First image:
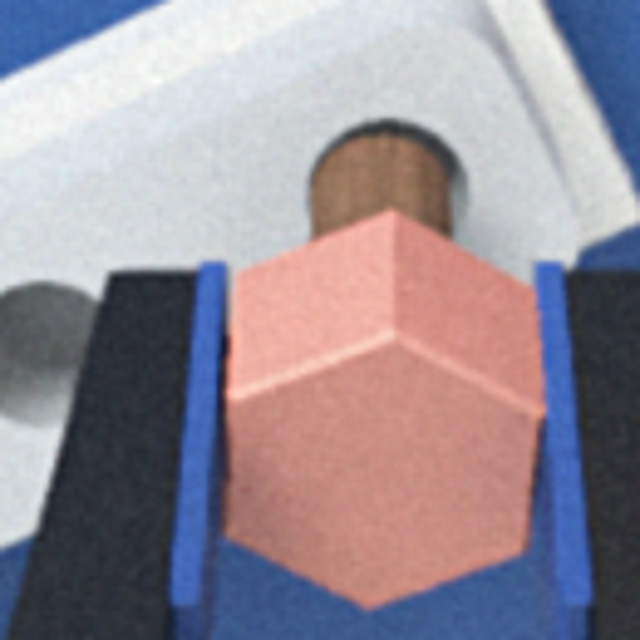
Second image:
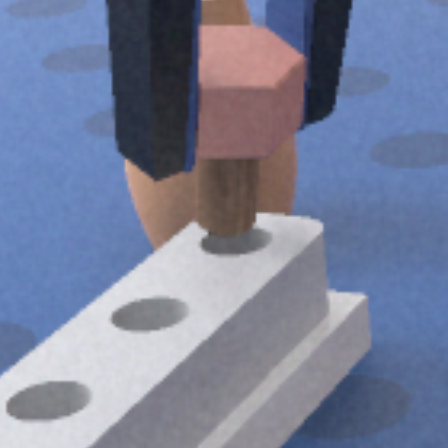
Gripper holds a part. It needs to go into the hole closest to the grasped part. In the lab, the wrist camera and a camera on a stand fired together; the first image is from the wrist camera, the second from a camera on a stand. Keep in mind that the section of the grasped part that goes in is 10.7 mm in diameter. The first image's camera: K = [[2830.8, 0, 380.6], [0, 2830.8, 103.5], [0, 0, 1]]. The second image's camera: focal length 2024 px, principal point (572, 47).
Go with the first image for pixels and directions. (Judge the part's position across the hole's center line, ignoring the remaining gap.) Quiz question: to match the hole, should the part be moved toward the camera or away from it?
Away from it
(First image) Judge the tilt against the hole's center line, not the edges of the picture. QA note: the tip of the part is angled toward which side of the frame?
Right
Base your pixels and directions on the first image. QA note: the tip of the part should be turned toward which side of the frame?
Left
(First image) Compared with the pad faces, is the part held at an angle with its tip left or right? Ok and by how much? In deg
0°
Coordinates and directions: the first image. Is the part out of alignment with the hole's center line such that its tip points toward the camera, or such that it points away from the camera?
Toward
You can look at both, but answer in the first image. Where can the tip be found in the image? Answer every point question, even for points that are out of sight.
(380, 184)
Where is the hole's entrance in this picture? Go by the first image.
(388, 196)
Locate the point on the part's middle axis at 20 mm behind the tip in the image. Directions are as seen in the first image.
(380, 342)
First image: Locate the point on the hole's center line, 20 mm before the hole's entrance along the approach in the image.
(393, 292)
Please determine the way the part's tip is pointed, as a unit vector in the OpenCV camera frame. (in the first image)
[0.00, -0.53, 0.85]
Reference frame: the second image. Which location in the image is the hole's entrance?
(236, 240)
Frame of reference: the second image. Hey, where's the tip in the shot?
(225, 224)
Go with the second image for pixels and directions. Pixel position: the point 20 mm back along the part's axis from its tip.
(230, 129)
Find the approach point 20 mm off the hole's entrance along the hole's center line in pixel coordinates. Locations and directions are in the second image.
(225, 135)
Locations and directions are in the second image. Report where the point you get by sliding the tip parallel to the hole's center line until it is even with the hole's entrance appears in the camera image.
(226, 239)
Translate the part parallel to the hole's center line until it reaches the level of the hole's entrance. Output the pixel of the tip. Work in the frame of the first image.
(380, 172)
